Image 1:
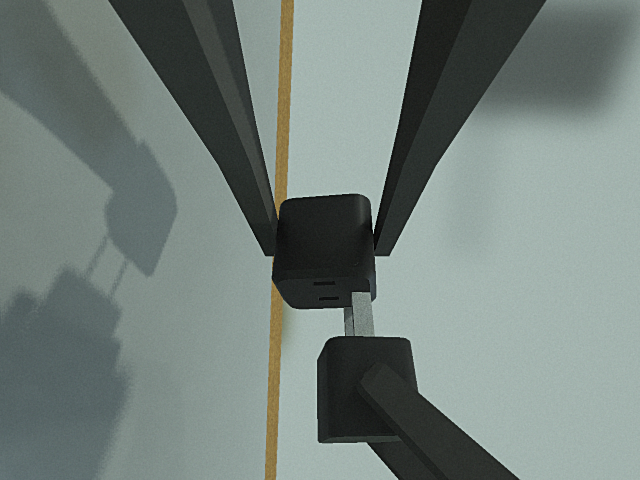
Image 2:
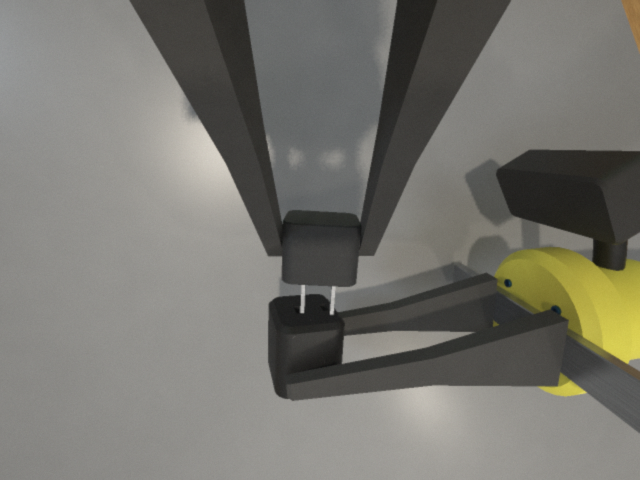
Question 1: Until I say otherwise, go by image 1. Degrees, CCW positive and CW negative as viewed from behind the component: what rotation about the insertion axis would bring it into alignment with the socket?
16.2°
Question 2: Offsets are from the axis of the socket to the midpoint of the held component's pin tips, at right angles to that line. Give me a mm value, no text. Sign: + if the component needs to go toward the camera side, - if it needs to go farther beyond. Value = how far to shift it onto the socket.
-1
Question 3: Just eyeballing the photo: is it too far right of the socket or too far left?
It's too far right.
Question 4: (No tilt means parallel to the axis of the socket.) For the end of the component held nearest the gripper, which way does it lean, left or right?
right
